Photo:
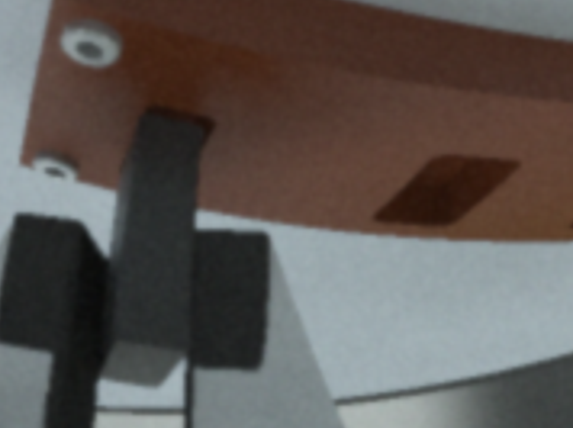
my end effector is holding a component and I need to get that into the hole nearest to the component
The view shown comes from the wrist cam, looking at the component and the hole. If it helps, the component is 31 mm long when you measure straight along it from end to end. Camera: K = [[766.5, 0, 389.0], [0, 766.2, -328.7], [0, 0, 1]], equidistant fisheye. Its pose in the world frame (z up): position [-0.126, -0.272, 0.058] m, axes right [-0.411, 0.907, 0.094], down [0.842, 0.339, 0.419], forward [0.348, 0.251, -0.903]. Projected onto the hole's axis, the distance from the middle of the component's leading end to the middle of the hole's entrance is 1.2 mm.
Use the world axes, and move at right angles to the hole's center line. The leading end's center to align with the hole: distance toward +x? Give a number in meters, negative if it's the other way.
0.000
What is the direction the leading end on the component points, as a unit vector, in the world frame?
[0.03, 0.00, -1.00]
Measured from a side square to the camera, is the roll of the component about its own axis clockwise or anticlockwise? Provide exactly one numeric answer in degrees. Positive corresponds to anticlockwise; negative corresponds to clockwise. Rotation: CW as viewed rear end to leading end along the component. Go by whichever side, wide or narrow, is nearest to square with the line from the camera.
-7
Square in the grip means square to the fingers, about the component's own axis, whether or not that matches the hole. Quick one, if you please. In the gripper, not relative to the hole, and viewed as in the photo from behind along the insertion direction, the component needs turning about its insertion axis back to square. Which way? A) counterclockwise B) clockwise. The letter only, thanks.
A
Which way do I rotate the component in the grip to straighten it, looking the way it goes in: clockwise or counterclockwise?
counterclockwise
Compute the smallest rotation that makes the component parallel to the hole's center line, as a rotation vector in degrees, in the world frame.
[0, 2, 0]
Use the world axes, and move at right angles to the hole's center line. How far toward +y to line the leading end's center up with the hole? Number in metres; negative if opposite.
0.001
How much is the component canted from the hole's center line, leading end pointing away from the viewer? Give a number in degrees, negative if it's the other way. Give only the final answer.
2
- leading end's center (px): (157, 156)
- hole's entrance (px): (164, 150)
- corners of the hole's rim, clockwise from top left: (148, 102), (220, 119), (178, 189), (117, 175)
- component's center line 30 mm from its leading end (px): (139, 360)
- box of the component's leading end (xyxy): [121, 112, 200, 194]
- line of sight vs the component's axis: 60°
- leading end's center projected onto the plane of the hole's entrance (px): (158, 149)
